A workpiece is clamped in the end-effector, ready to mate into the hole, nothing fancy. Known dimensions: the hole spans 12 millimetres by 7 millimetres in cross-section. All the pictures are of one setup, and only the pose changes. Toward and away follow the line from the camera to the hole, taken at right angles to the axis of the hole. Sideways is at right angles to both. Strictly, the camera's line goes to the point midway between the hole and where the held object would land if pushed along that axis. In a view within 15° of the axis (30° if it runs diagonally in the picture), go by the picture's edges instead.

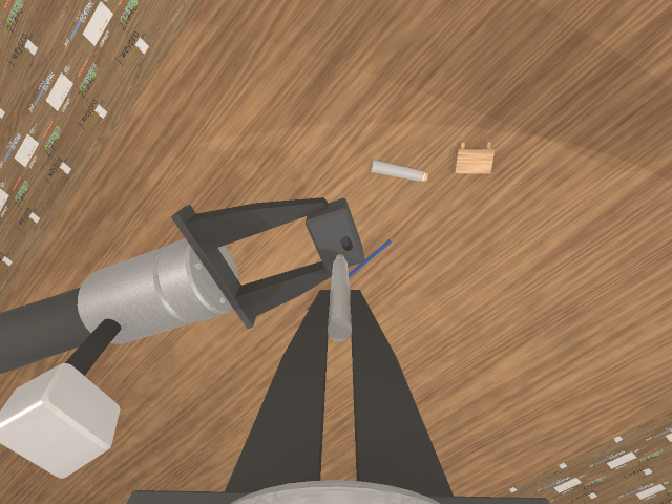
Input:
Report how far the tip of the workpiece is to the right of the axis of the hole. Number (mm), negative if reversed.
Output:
-5.2

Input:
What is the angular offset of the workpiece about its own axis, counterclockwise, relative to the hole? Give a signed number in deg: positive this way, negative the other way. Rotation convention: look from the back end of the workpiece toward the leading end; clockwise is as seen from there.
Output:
-20

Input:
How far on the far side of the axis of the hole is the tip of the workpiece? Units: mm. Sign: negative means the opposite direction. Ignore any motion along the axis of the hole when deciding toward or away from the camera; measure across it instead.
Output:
12.7

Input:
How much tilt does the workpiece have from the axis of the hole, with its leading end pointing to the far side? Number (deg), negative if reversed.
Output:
2
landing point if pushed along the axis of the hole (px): (340, 259)

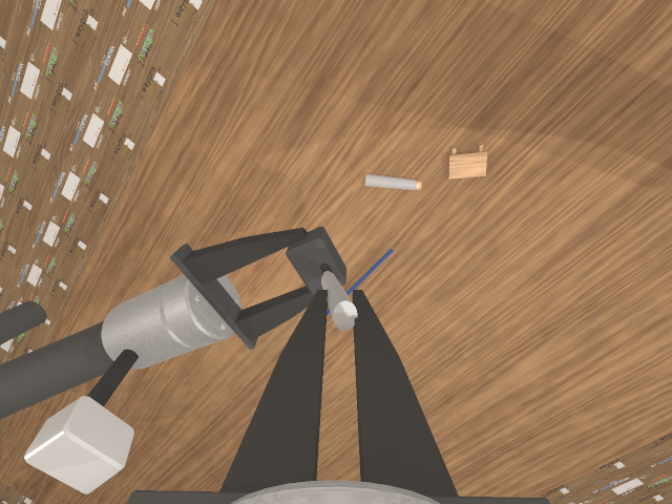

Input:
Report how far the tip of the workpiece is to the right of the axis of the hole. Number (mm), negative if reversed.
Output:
1.7

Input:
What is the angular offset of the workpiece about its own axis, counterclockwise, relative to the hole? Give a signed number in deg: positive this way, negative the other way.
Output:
-26

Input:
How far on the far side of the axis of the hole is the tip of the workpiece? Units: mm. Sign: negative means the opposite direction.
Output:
2.3

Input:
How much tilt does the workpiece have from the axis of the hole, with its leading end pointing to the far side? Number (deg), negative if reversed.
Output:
21
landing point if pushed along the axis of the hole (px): (328, 272)

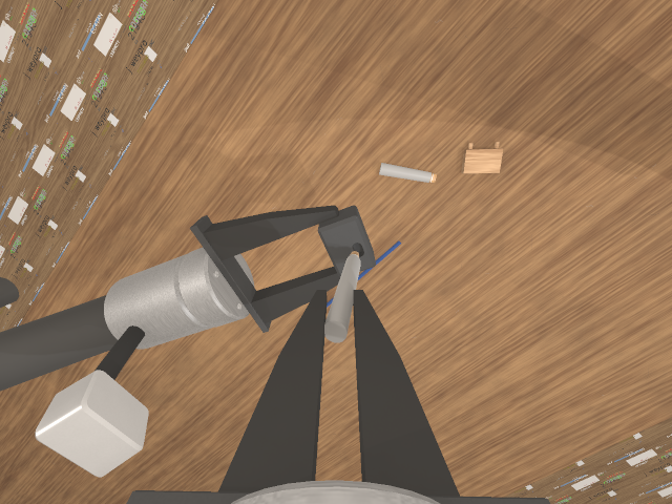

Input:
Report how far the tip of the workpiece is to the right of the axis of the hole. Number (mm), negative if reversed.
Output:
-3.0

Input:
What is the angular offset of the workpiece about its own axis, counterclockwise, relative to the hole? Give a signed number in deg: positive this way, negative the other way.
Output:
-22

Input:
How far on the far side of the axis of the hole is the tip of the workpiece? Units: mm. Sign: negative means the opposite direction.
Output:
2.9

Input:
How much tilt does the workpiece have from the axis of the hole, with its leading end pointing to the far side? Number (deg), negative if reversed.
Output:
0
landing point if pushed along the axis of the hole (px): (354, 253)

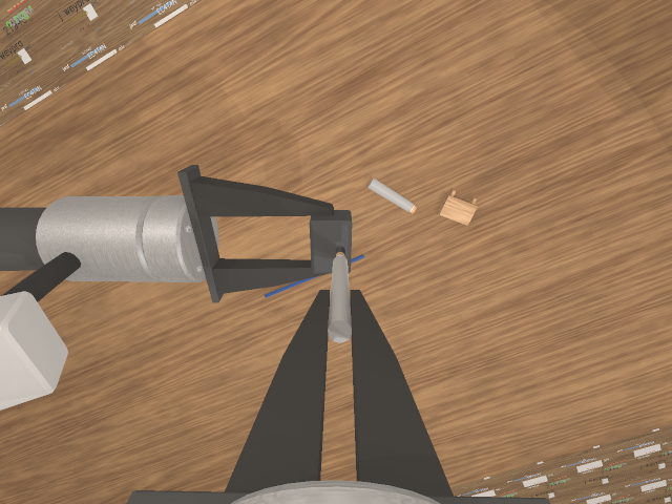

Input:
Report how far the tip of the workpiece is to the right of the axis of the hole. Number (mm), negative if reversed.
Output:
0.0

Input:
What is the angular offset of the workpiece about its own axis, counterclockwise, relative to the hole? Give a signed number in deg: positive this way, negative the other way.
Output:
0

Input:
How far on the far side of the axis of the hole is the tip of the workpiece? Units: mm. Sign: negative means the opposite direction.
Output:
0.0

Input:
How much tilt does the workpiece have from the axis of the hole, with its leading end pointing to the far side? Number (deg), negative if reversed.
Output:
0
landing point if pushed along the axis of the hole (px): (340, 253)

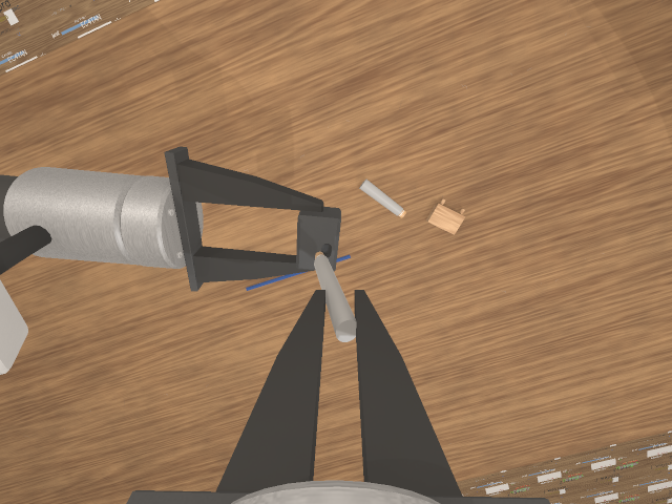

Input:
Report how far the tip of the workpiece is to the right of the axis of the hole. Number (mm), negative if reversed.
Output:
-4.6

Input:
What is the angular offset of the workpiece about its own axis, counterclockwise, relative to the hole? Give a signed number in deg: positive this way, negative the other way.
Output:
5

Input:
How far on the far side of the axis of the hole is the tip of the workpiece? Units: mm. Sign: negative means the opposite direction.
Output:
2.6
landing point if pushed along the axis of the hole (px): (320, 253)

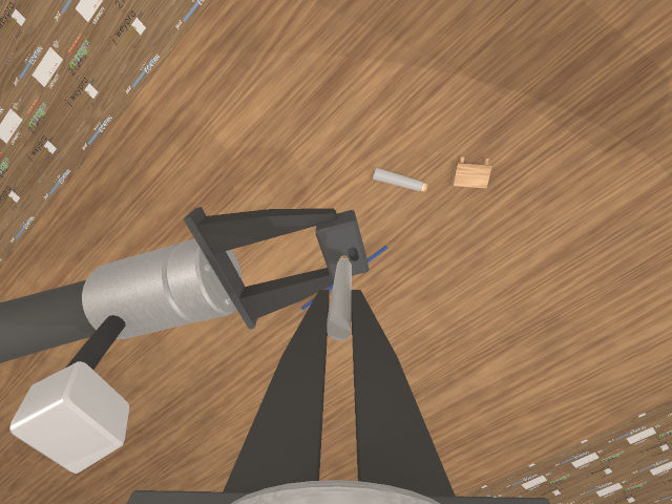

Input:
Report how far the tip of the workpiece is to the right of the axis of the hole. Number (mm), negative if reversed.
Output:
-6.9

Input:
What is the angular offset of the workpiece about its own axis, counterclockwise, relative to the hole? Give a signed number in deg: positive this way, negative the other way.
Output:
-3

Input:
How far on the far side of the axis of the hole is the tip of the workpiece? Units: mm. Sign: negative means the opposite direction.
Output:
2.2

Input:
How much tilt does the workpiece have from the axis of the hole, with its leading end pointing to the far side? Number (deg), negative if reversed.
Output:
5
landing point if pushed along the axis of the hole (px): (344, 258)

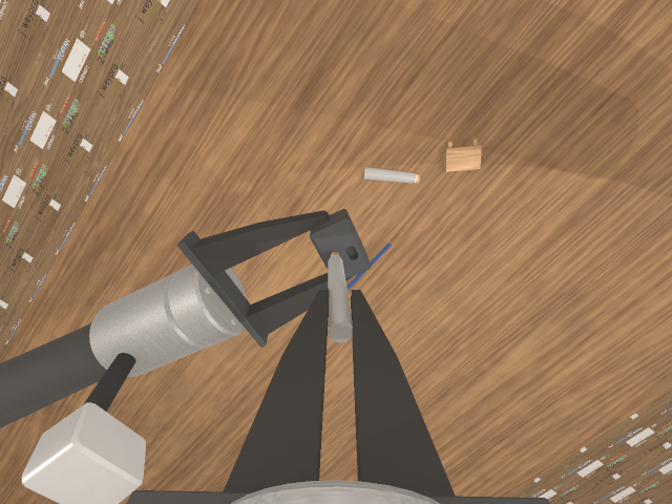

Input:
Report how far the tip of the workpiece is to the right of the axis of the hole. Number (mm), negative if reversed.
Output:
-13.0

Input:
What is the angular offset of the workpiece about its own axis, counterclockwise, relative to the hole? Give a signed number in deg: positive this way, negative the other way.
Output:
-25

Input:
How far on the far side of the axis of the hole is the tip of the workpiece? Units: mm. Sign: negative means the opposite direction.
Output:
1.3

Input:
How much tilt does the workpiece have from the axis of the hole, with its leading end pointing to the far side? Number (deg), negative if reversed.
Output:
-2
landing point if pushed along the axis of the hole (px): (334, 257)

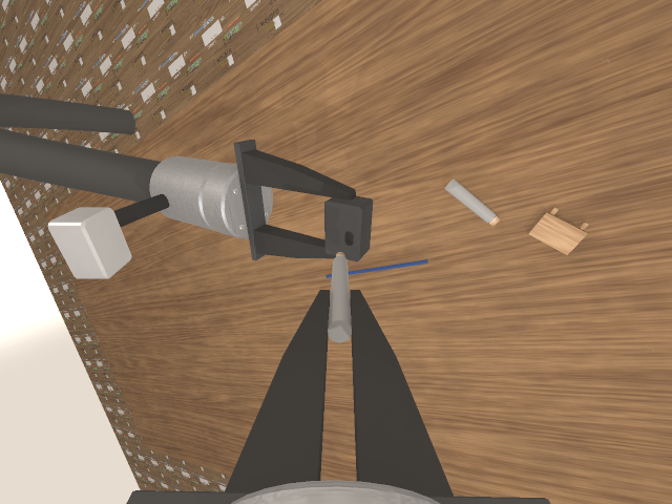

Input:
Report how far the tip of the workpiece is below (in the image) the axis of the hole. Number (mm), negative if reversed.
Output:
6.0

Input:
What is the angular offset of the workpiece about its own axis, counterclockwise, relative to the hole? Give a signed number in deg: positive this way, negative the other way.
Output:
0

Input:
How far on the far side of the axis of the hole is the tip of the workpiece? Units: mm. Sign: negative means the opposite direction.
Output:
7.1

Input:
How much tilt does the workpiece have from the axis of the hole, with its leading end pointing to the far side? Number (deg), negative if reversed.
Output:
18
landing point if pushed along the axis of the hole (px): (349, 249)
